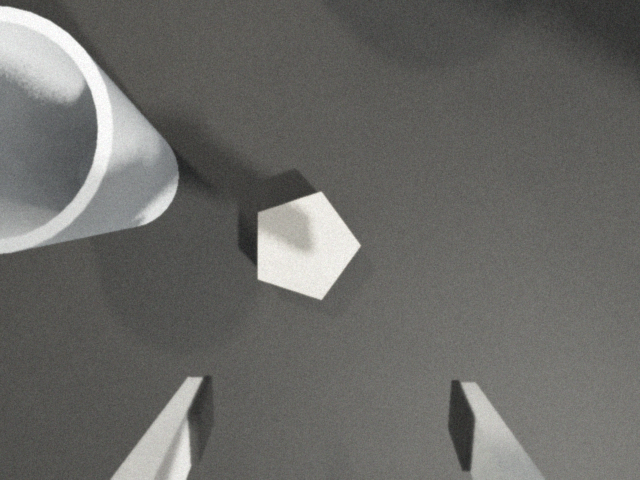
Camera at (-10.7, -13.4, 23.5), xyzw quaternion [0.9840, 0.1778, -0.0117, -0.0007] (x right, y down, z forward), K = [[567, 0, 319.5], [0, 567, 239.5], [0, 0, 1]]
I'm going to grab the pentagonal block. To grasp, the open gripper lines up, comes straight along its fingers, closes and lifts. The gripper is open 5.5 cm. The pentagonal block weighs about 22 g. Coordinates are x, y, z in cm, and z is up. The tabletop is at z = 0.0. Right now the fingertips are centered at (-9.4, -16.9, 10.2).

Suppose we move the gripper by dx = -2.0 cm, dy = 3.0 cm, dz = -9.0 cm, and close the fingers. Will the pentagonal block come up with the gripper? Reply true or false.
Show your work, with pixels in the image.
Open fingertips: (241, 246) and (381, 248)
Their height above the table: 1.2 cm
Way in: clear.
The fingers overlap it by 1.3 cm from their tips.
Width at the pads: 3.7 cm
Once gripped, the pads press on it head-on.
Weight: about 22 g
Center of mass: (305, 245)
The pads can hold that.
Answer: true

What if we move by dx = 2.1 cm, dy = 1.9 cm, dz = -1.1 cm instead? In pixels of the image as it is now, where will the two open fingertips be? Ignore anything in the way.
(326, 347) and (545, 351)

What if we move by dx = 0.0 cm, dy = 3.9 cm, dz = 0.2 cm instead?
(271, 241) and (510, 245)

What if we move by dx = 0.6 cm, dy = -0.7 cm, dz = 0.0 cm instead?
(228, 436) and (464, 441)

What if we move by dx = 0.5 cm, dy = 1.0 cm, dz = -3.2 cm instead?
(263, 344) and (454, 347)
